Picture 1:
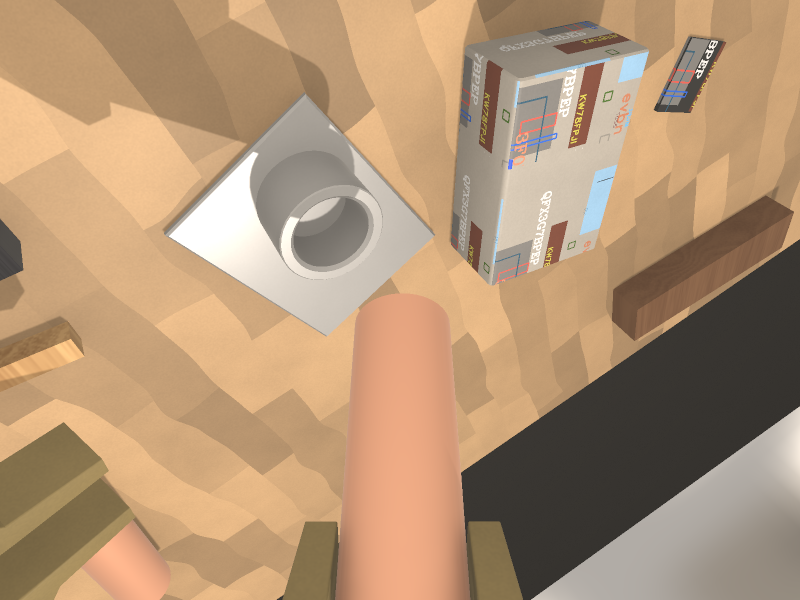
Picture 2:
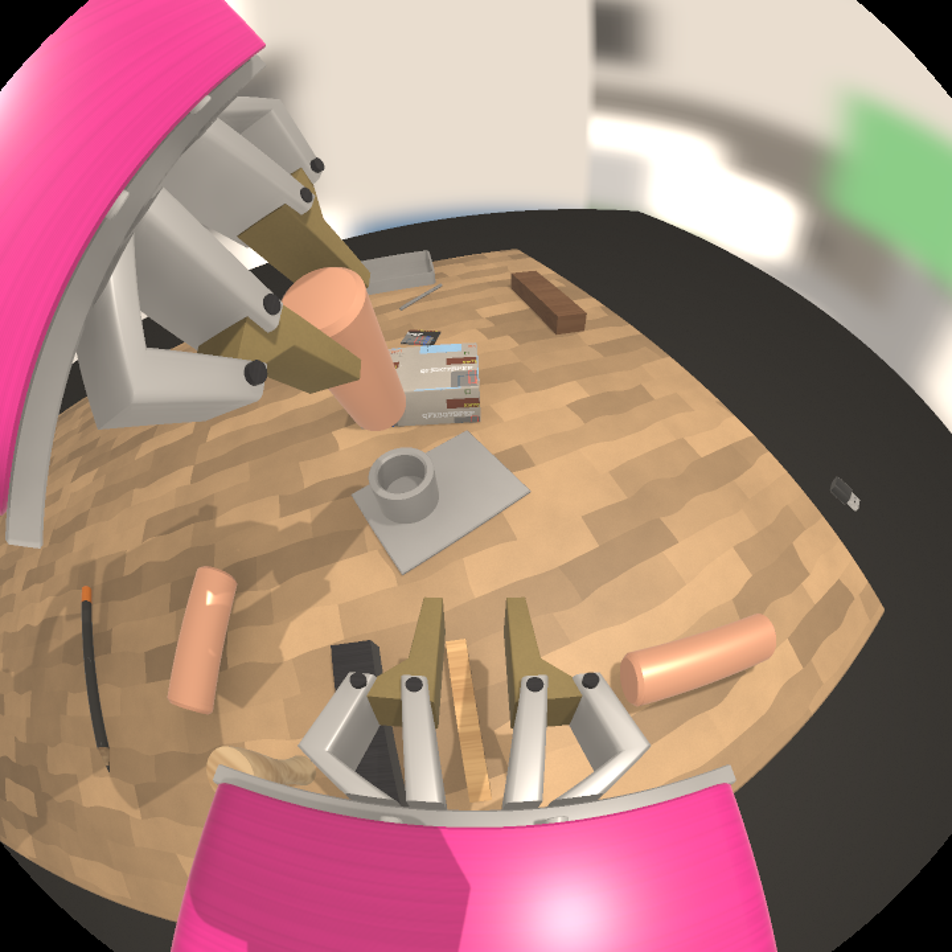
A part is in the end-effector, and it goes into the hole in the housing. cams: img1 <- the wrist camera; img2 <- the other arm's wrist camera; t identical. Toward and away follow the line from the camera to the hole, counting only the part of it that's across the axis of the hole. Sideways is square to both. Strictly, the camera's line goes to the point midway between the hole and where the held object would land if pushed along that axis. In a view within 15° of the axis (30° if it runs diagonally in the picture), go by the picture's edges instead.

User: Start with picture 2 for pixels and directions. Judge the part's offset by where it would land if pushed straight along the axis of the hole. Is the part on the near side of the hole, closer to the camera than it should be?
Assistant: No
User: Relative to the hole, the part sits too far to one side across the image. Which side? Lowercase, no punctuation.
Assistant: left
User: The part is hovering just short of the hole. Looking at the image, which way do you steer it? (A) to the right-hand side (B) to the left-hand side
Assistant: A
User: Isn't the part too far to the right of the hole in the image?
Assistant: No
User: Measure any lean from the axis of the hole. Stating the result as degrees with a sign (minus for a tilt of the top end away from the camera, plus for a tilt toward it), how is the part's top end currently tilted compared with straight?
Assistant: +27.1°
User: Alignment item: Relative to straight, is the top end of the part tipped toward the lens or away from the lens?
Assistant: The top end is tipped 27.1° toward the lens.
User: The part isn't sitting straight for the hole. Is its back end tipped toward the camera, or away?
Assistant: Toward
